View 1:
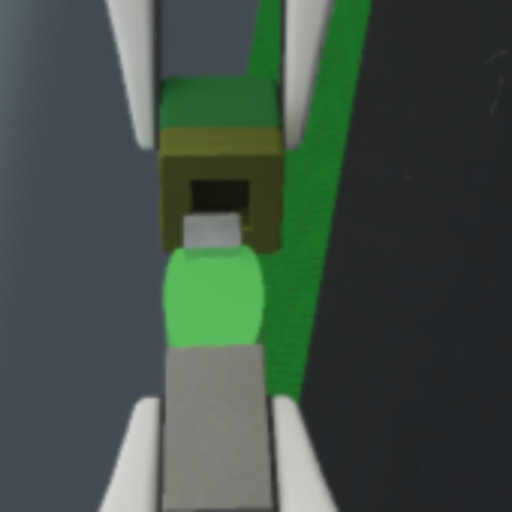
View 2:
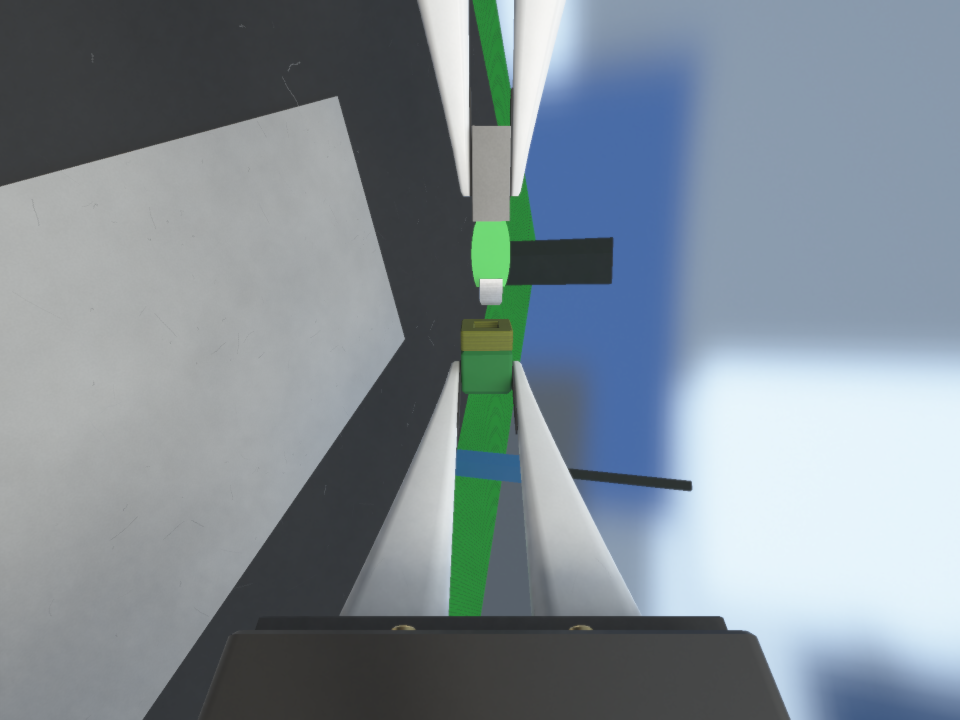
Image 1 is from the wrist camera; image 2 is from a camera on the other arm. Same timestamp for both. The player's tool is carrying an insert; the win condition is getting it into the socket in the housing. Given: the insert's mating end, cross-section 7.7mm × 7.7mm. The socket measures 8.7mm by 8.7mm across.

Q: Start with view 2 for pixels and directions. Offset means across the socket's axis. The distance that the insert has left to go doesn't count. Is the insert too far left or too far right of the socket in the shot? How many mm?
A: Right, 1 mm
